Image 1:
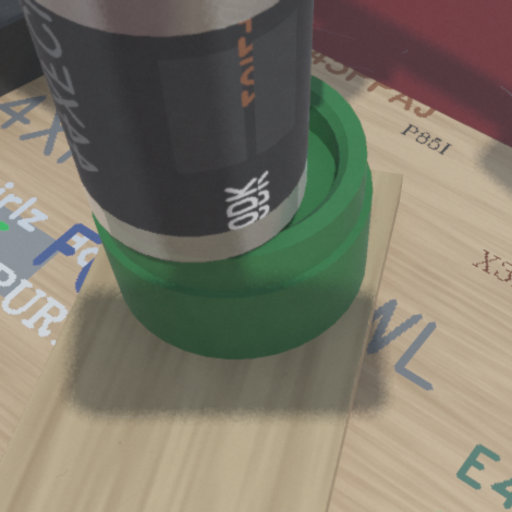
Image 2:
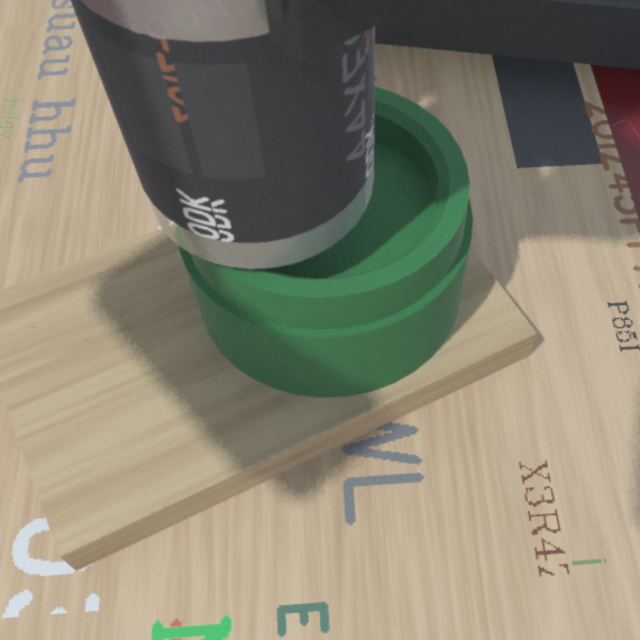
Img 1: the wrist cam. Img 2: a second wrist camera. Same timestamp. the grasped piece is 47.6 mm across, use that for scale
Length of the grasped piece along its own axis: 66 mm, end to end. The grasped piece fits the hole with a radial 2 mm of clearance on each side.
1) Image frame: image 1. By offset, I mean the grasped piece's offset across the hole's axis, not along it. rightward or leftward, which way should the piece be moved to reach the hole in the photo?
rightward
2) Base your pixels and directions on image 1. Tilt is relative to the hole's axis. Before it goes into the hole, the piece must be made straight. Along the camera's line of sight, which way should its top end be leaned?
Away from the camera
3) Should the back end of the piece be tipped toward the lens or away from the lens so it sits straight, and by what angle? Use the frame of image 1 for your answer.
Away from the lens, 2.2°
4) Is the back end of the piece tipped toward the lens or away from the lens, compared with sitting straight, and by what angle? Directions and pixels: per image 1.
Toward the lens, 2.2°
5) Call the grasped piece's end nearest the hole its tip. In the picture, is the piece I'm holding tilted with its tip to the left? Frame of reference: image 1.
Yes
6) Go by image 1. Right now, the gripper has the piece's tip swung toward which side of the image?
Left
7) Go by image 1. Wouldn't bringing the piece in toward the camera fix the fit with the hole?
No
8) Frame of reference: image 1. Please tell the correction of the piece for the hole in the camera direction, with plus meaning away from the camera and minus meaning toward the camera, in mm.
+10.7 mm
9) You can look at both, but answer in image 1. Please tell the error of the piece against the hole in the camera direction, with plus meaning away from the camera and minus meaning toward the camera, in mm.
-10.7 mm
